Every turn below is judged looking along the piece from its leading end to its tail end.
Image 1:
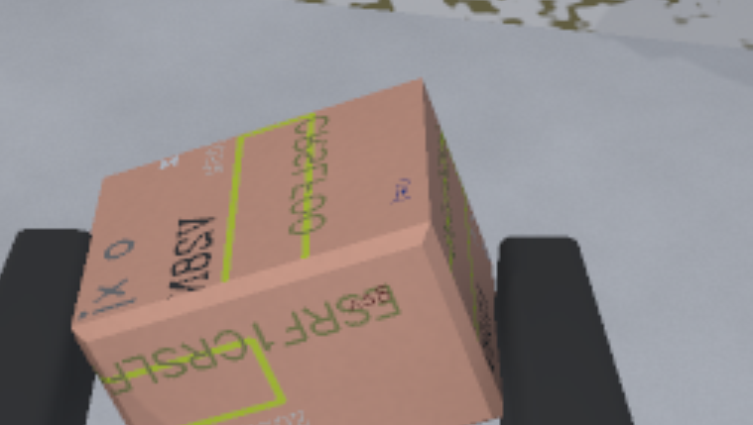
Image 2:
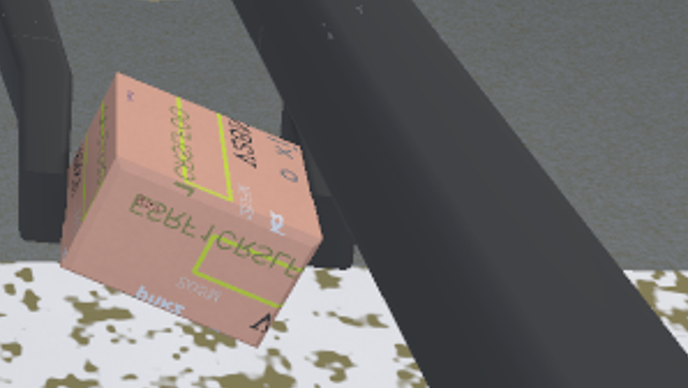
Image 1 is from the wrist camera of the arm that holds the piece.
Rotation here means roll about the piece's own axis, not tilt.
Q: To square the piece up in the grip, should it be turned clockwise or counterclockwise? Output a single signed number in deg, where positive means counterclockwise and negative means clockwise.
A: 21

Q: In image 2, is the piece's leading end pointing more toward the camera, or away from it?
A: toward

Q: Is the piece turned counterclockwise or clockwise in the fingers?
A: clockwise

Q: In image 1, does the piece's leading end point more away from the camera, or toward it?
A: away
